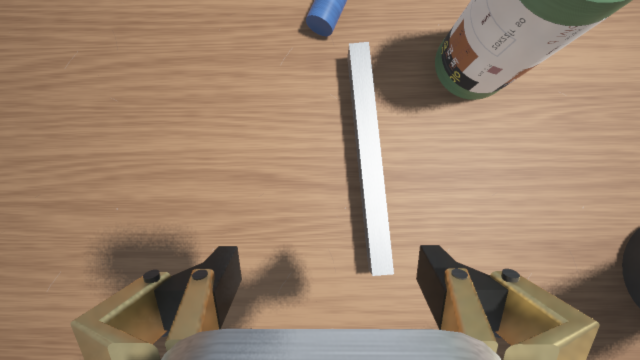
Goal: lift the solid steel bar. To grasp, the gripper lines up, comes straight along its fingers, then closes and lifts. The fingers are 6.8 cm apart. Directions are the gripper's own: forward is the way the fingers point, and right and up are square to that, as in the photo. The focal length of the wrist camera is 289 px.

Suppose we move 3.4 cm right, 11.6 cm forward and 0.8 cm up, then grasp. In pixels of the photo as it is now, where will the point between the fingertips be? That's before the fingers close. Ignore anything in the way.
(372, 160)

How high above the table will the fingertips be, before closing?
3.5 cm

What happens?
The fingers miss it, and close on air.
